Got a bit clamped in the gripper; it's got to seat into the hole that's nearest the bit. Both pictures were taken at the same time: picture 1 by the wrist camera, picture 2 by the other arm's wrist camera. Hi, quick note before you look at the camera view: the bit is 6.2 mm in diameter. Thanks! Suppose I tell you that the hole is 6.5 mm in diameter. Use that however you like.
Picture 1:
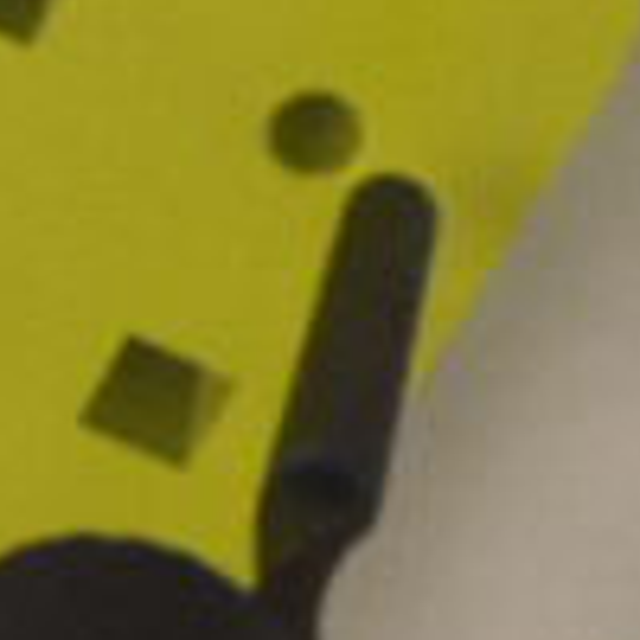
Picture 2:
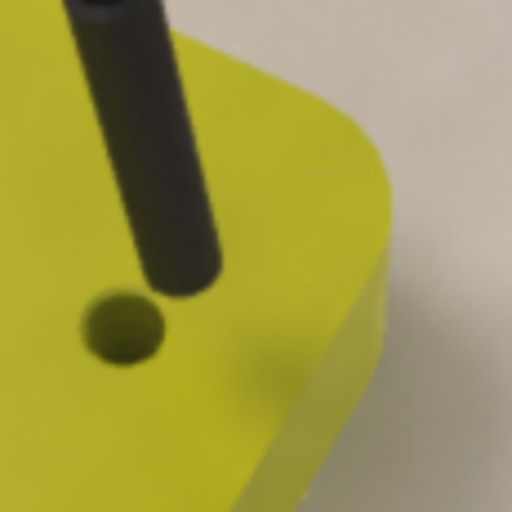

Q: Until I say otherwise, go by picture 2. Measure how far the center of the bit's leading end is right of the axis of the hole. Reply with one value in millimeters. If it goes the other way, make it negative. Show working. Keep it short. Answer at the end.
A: Leading end at (183, 268), hole at (125, 326)
Gap along the axis ≈ 9.4 mm
Pushed straight in, it lands at (189, 325)
Its miss has a component of 64.1 px right
Scale that way ≈ 12.52 px/mm
Offset = 64.1 / 12.52 = 5.1 mm
Answer: 5.1
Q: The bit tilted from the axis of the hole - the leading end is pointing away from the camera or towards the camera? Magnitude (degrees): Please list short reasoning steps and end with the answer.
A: Leading end at (183, 268)
30 mm back along its center line: (113, 4)
If it were straight, that would be at (159, 37)
The difference has a component of 41.9 px away from the camera
At about 13.38 px/mm, that's 41.9 / 13.38 = 3.1 mm
Its back end leans asin(3.1 / 30) = 6° that way, so its leading end points towards the camera
Answer: towards, 6°
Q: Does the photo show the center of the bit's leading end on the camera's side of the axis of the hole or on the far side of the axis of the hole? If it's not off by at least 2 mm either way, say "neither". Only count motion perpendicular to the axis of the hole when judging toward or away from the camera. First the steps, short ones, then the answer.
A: Picture 2: leading end at (183, 268), hole at (125, 326)
Picture 1: leading end at (391, 213), hole at (315, 139)
Let g be the gap along the axis, d the offset away from picture 2's camera, and s the offset to the right in picture 2
s ≈ 5.1 mm
In picture 2 it looks 3.6 mm out along the axis: 0.46 g + 0.89 d - 0.03 s = 3.6
In picture 1 it looks 4.2 mm out along the axis: 0.5 g - 0.84 d - 0.2 s = 4.2
Solving: g = 9.4 mm, d = -0.6 mm
Answer: neither
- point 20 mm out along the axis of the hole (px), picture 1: (301, 309)
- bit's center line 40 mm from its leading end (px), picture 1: (296, 591)
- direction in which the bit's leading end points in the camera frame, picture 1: [0.11, -0.26, 0.96]
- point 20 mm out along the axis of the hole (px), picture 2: (104, 197)
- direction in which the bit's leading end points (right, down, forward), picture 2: [0.14, 0.44, 0.89]
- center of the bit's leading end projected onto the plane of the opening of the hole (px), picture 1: (392, 138)
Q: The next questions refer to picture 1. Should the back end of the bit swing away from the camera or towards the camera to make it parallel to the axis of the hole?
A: away
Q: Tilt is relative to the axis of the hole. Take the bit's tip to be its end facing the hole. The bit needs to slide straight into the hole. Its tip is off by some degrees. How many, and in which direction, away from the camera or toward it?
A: 5 degrees, away from the camera.
